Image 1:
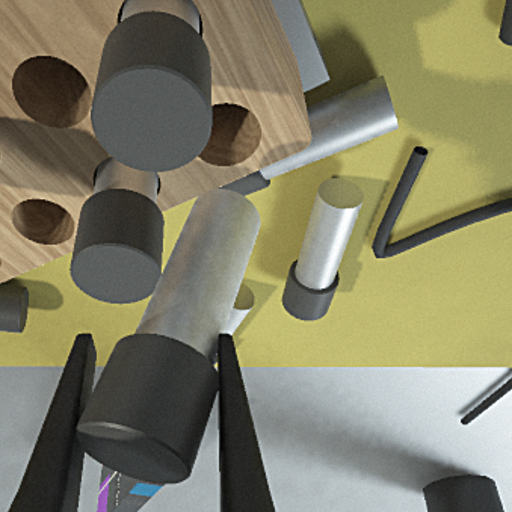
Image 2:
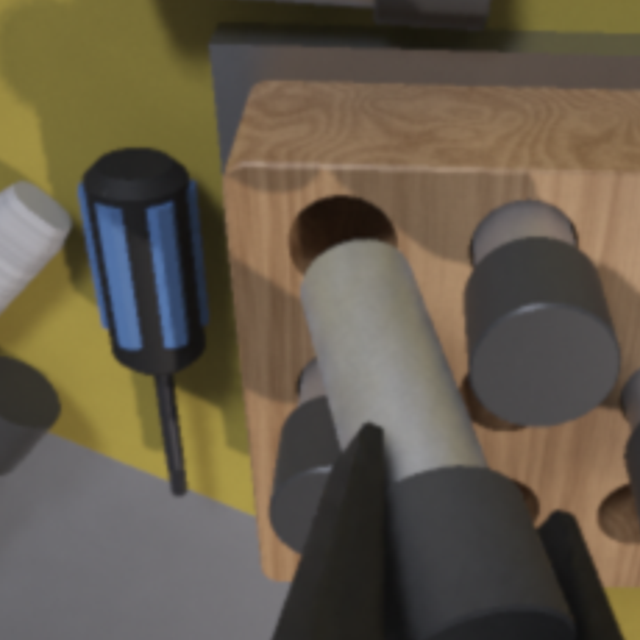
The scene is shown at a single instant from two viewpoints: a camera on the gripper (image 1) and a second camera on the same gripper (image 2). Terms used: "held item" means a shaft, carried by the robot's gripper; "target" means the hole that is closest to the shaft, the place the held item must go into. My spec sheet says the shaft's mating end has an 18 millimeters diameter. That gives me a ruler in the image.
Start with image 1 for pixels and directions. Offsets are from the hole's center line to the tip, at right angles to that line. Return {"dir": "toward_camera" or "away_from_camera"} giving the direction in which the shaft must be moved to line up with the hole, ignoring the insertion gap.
{"dir": "toward_camera"}

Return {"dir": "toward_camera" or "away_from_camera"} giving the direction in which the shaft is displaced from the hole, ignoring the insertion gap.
{"dir": "away_from_camera"}

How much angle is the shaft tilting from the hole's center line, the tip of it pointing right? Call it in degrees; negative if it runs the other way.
16

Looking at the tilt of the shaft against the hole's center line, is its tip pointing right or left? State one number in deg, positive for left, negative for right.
-16

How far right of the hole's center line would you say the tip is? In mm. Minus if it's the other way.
-0.4

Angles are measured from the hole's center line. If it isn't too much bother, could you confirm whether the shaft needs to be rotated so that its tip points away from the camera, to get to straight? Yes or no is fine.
No
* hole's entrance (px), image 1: (224, 136)
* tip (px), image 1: (226, 217)
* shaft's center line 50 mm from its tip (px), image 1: (162, 377)
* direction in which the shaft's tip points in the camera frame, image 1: [0.28, -0.77, 0.57]
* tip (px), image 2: (357, 286)
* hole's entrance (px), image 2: (343, 245)
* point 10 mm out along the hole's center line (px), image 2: (340, 274)
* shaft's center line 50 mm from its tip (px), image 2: (440, 539)
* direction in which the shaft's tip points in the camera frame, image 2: [-0.25, -0.73, 0.63]
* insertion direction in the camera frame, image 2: [-0.01, -0.65, 0.76]
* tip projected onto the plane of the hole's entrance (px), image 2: (362, 214)
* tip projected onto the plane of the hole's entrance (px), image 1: (224, 158)

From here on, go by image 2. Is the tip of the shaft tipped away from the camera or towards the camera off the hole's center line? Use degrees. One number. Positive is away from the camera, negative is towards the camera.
-7

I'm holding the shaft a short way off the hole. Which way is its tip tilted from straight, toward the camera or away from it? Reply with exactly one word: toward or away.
toward
